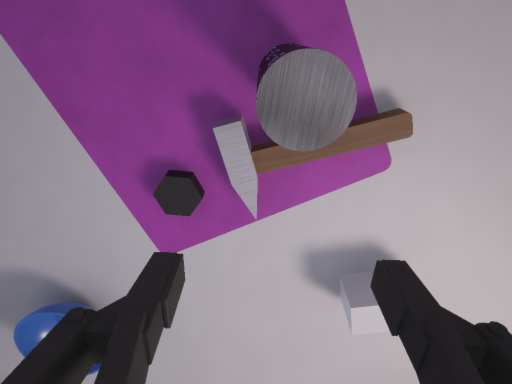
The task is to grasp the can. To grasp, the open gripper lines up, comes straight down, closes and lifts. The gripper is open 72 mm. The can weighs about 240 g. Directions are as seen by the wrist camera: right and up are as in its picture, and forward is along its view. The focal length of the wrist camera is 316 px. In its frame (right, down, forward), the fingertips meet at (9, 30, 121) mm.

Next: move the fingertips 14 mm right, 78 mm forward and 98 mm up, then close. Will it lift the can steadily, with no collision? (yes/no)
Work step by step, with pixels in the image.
Open fingertips: (234, 81) and (349, 85)
Their height above the table: 96 mm
Way in: clear.
The fingers overlap it by 38 mm from their tips.
Width at the pads: 53 mm
Once gripped, the pads press on it head-on.
Weight: about 240 g
Center of mass: (294, 85), 5 mm horizontally from the middle of where it's gripped
The pads can hold that.
Answer: yes

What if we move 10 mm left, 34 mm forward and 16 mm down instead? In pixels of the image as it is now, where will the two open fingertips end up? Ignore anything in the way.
(180, 283) and (327, 288)

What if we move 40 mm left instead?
(79, 266) and (268, 273)

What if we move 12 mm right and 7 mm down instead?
(217, 285) and (405, 291)
